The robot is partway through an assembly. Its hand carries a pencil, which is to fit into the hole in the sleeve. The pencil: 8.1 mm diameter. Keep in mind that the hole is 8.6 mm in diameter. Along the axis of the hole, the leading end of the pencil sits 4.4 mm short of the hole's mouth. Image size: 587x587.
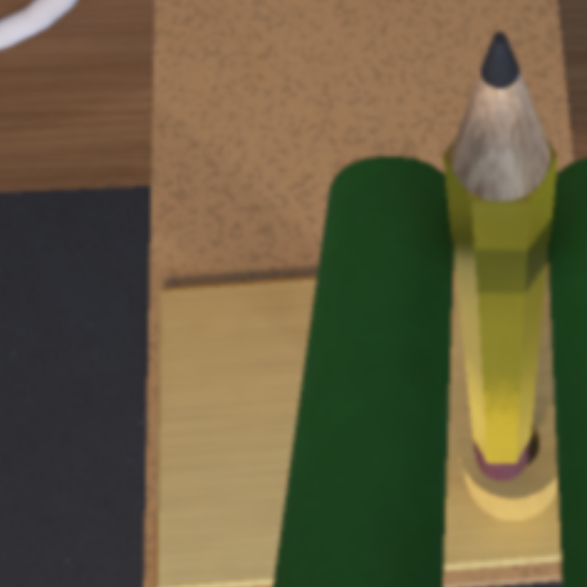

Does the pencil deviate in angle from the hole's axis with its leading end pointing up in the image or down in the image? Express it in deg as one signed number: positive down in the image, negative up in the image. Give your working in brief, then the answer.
Leading end at (502, 455)
50 mm back along its center line: (501, 377)
If it were straight, that would be at (497, 397)
The difference has a component of 20.0 px up in the image
At about 8.6 px/mm, that's 20.0 / 8.6 = 2.3 mm
Its rear end leans asin(2.3 / 50) = 3° that way, so its leading end points down in the image
So: 3
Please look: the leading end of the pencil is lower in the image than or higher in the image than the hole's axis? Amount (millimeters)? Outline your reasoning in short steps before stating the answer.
Leading end at (502, 455), hole at (512, 442)
Gap along the axis ≈ 4.4 mm
Pushed straight in, it lands at (502, 458)
Its miss has a component of 16.7 px down in the image
Scale that way ≈ 6.56 px/mm
Offset = 16.7 / 6.56 = 2.5 mm
So: 2.5 mm lower
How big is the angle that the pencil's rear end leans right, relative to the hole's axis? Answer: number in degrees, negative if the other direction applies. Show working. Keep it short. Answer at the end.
Leading end at (502, 455)
50 mm back along its center line: (501, 377)
If it were straight, that would be at (497, 397)
The difference has a component of 4.3 px right
At about 8.61 px/mm, that's 4.3 / 8.61 = 0.5 mm
Its rear end leans asin(0.5 / 50) = 1° that way, so its leading end points left
So: 1
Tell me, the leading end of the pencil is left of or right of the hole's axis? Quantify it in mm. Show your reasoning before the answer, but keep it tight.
Leading end at (502, 455), hole at (512, 442)
Gap along the axis ≈ 4.4 mm
Pushed straight in, it lands at (502, 458)
Its miss has a component of 10.3 px left
Scale that way ≈ 6.46 px/mm
Offset = 10.3 / 6.46 = 1.6 mm
So: 1.6 mm left
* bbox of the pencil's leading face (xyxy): [482, 435, 521, 475]
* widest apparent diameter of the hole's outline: 56 px
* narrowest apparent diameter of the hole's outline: 55 px
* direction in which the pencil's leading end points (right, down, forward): [-0.01, 0.39, 0.92]
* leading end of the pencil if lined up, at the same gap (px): (512, 438)
